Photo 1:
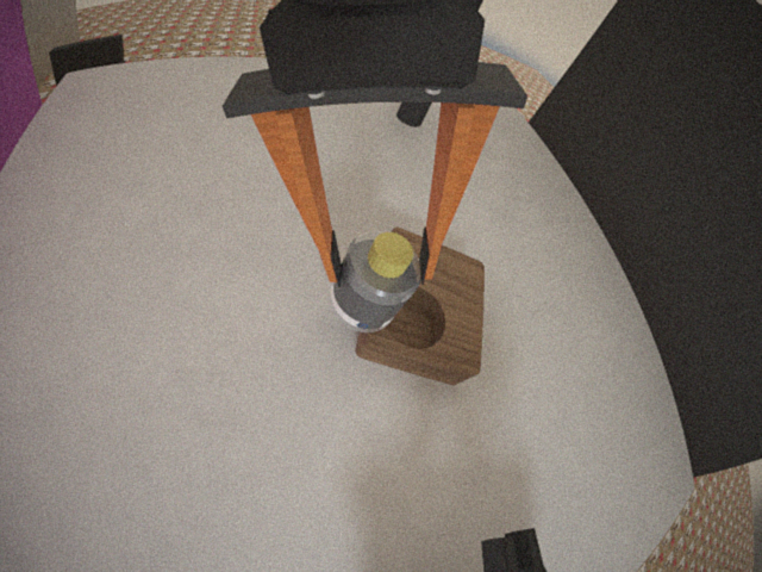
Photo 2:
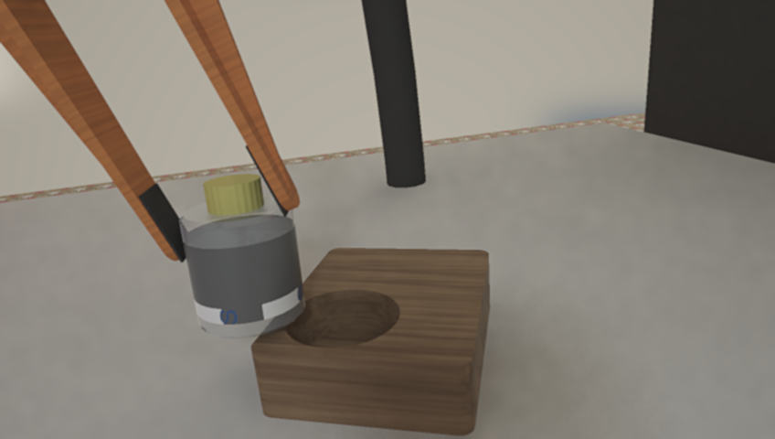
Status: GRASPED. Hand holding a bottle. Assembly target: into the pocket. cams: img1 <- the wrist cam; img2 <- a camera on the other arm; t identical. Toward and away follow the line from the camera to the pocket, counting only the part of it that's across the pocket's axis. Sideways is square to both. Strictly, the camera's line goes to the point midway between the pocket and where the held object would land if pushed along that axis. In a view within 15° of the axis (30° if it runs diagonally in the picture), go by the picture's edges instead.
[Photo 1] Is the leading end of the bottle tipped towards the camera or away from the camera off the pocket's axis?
Towards
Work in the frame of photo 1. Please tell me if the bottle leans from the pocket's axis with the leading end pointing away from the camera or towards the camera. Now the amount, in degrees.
2 deg towards
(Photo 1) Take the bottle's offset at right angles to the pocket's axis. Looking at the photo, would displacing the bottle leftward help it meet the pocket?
No
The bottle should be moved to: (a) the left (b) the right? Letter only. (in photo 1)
b
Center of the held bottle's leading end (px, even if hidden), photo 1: (361, 302)
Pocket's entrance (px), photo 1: (414, 315)
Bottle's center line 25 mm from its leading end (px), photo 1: (373, 283)
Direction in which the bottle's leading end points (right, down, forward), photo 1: [-0.32, 0.51, 0.79]
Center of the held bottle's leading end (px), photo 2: (253, 315)
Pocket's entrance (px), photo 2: (342, 315)
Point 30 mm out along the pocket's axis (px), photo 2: (335, 253)
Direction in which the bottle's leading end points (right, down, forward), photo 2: [0.08, 0.96, 0.29]
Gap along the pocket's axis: 1 mm
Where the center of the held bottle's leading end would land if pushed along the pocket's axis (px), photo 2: (254, 317)
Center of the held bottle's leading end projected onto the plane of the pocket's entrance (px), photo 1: (361, 303)
